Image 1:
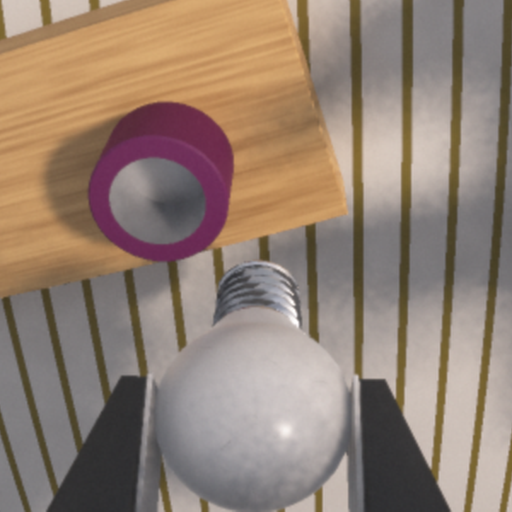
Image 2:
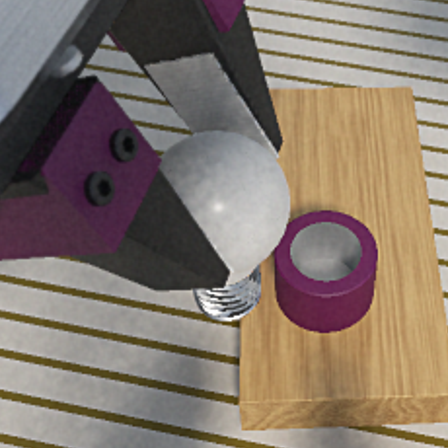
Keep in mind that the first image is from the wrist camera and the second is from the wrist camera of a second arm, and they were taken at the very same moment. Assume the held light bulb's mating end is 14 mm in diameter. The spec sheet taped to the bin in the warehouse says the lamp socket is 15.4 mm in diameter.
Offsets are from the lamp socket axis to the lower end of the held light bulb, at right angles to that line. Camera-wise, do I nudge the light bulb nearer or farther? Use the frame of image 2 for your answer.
farther
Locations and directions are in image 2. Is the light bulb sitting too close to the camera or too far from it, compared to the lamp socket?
Too close
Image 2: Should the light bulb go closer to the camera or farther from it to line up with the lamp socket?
Farther
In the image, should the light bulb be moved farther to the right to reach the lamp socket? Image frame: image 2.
Yes
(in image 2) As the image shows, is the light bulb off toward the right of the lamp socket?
No
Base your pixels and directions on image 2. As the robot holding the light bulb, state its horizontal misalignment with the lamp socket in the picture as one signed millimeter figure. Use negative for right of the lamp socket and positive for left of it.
+20.9 mm
